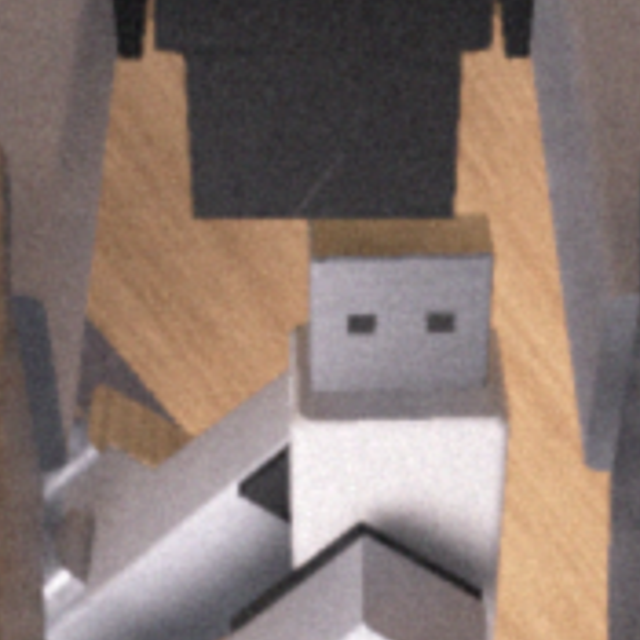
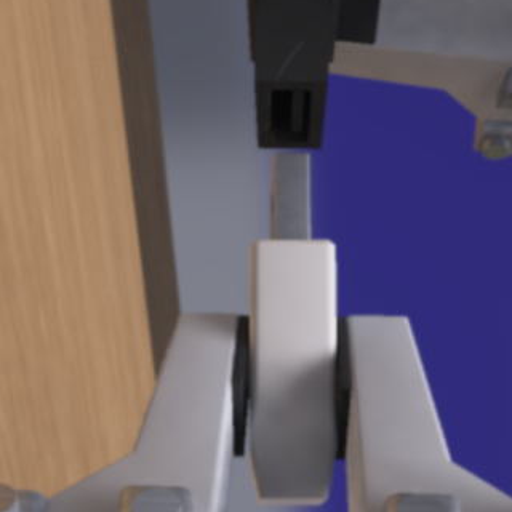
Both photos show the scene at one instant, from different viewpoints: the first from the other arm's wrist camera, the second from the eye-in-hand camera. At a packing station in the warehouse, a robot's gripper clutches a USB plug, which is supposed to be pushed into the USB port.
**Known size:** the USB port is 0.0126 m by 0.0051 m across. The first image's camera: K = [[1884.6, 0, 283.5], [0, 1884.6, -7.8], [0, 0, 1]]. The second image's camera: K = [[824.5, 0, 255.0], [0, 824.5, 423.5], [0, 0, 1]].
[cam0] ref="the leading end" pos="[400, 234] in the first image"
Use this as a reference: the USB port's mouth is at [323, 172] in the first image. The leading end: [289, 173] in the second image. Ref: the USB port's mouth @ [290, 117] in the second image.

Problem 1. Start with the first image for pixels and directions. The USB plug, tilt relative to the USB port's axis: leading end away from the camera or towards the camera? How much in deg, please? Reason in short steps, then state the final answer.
Leading end at [400, 234]
20 mm back along its center line: [395, 450]
If it were straight, that would be at [394, 444]
The difference has a component of 6.4 px towards the camera
At about 10.77 px/mm, that's 6.4 / 10.77 = 0.6 mm
Its rear end leans asin(0.6 / 20) = 2° that way, so its leading end points away from the camera
Answer: 2 degrees away
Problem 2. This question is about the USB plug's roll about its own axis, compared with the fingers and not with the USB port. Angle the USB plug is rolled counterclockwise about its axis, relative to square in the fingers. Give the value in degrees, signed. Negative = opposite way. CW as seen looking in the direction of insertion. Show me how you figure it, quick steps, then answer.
Across its leading end, its midline runs from [308, 236] to [492, 232]
Square in the fingers, that would run from [308, 234] to [492, 235]
So it's rolled about 2° clockwise
Answer: -2
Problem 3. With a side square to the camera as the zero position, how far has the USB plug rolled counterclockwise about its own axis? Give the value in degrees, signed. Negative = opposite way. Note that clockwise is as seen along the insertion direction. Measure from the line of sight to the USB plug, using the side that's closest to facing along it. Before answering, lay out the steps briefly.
Across its leading end, its midline runs from [308, 236] to [492, 232]
Square to the camera, that would run from [308, 231] to [492, 237]
So it's rolled about 5° clockwise
Answer: -5
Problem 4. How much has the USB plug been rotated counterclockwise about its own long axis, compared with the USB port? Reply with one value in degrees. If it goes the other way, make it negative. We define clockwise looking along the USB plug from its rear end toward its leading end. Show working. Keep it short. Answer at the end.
Across its leading end, its midline runs from [308, 236] to [492, 232]
Matched to the USB port, that would run from [308, 234] to [492, 234]
So it's rolled about 2° clockwise
Answer: -2
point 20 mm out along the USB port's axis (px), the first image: [323, 391]
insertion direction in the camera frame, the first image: [-0.01, -0.82, -0.57]
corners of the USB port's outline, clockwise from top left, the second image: [269, 89], [312, 90], [308, 142], [270, 141]
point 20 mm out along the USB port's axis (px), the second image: [286, 266]
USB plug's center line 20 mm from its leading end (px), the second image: [290, 318]
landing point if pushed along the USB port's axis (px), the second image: [290, 137]
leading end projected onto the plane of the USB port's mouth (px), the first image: [402, 173]
